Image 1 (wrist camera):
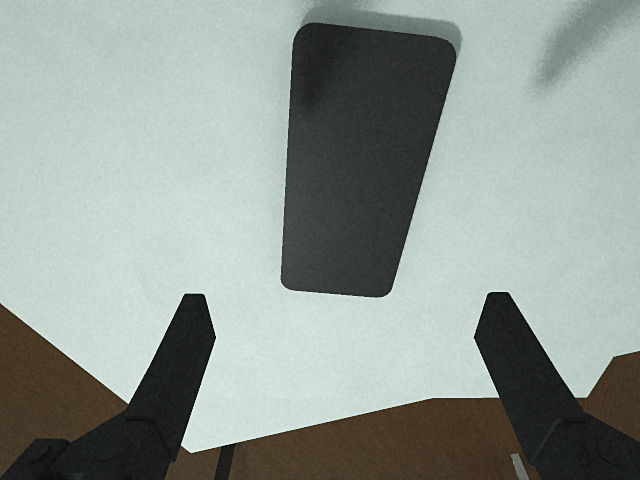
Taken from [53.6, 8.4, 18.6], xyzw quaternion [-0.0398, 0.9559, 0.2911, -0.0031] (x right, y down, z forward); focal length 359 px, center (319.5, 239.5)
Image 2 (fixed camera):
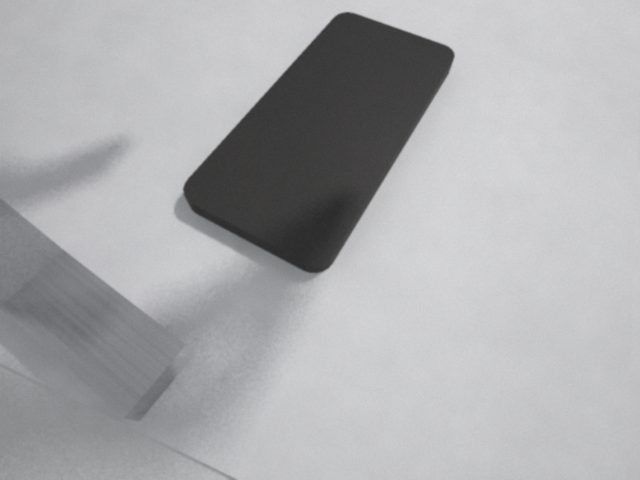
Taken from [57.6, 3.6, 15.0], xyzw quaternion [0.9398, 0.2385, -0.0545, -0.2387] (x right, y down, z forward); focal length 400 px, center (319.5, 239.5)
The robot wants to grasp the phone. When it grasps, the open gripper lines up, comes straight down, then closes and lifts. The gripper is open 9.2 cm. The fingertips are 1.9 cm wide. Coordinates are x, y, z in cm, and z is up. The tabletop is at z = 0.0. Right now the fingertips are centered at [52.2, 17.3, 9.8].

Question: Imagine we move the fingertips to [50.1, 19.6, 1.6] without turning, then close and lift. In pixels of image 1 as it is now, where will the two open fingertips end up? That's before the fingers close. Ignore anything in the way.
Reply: [290, 242] and [452, 241]

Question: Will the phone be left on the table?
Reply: Yes.

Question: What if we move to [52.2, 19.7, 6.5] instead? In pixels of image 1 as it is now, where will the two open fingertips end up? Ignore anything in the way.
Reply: [235, 300] and [436, 299]

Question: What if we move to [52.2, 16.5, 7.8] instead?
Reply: [223, 262] and [468, 261]

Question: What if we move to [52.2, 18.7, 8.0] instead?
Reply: [226, 309] and [452, 308]
